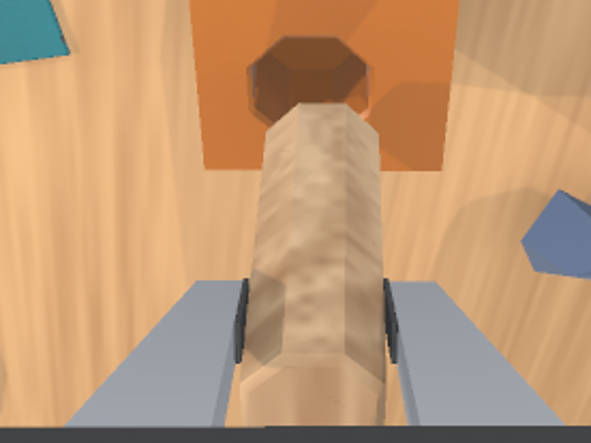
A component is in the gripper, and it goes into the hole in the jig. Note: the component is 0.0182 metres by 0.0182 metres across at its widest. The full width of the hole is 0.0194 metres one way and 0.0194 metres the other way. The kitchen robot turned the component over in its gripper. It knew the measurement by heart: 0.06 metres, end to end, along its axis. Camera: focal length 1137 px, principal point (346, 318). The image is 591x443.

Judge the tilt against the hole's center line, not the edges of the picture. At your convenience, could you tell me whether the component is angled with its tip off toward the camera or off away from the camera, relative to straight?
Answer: Away
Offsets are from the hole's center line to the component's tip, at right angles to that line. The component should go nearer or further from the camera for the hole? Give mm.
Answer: Nearer, 5.3 mm.
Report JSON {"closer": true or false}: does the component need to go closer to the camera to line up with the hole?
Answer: {"closer": true}
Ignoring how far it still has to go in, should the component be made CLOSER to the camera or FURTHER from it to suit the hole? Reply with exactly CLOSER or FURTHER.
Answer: CLOSER
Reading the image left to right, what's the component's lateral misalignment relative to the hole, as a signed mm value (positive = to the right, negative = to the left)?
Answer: +1.9 mm
